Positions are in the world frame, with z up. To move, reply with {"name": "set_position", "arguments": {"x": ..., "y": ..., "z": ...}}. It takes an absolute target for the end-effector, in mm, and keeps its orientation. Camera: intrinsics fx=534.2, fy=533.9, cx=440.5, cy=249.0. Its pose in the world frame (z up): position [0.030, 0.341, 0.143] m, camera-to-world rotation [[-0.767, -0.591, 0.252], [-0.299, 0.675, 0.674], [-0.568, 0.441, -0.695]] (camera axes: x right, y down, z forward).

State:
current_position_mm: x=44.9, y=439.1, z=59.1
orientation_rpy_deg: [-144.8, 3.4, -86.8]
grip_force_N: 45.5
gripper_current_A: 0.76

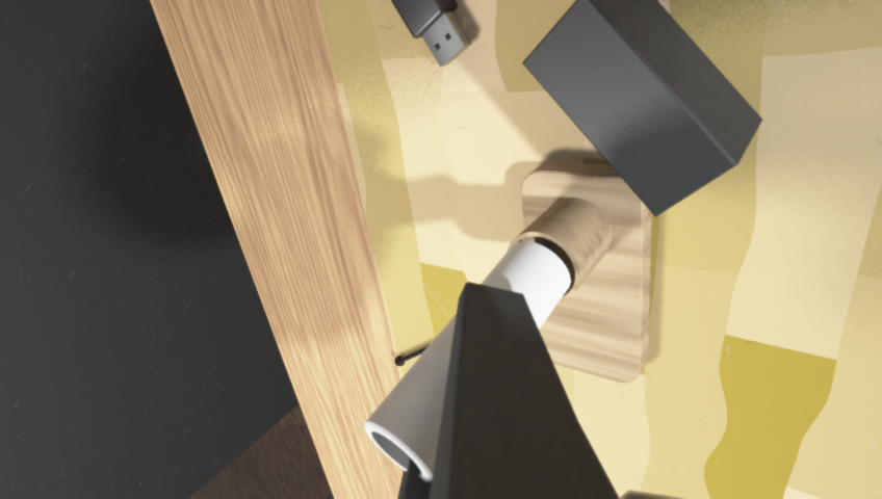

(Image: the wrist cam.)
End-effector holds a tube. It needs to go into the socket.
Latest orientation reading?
[-144.8, 3.4, -86.8]

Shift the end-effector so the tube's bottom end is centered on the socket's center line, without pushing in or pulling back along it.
{"name": "set_position", "arguments": {"x": 45.4, "y": 447.2, "z": 59.1}}

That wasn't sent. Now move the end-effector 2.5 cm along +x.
{"name": "set_position", "arguments": {"x": 69.9, "y": 439.1, "z": 59.1}}
